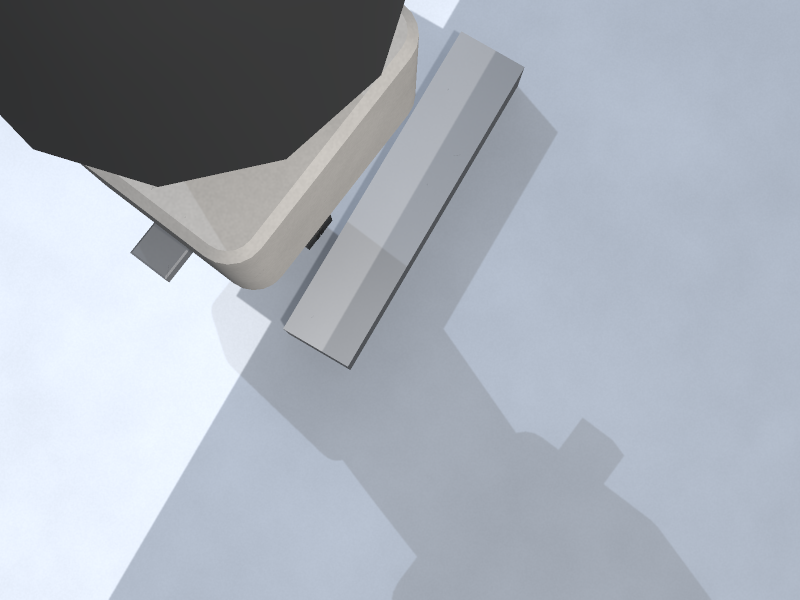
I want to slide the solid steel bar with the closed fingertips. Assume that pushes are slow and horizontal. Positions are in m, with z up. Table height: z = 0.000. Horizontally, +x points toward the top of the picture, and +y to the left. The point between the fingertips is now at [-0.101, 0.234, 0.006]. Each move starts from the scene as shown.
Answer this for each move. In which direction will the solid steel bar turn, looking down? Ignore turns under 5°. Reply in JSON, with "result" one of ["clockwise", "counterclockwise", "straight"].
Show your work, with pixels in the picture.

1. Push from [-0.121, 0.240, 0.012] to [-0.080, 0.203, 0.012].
Center of mass: [405, 202]
Path: [277, 268] to [384, 156]
Looking along the push, its line passes 0.017 m left of the center of mass.
The fingertip meets that side 77° from head-on, so it slides along it, and the force ends up near the center of mass.
Answer: {"result": "straight"}

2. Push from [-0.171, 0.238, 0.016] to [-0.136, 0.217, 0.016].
Center of mass: [405, 202]
Path: [280, 414] to [340, 311]
Looking along the push, its line passes 0.001 m right of the center of mass.
That leaves almost no lever to turn it.
Answer: {"result": "straight"}

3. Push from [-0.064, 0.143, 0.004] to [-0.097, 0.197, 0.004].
Center of mass: [405, 202]
Path: [547, 116] to [399, 206]
Looking along the push, its line passes 0.001 m right of the center of mass.
The fingertip meets that side 62° from head-on, so it slides along it, and the force ends up right of the center of mass.
That turns it counterclockwise.
Answer: {"result": "counterclockwise"}

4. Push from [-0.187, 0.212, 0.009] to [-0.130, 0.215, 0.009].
Center of mass: [405, 202]
Path: [355, 461] to [348, 295]
Looking along the push, its line passes 0.022 m left of the center of mass.
Pushing on the left turns it clockwise.
Answer: {"result": "clockwise"}

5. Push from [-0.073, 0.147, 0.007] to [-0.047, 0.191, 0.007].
Center of mass: [405, 202]
Path: [539, 138] to [416, 68]
Looking along the push, its line passes 0.045 m right of the center of mass.
Pushing on the right turns it counterclockwise.
Answer: {"result": "counterclockwise"}
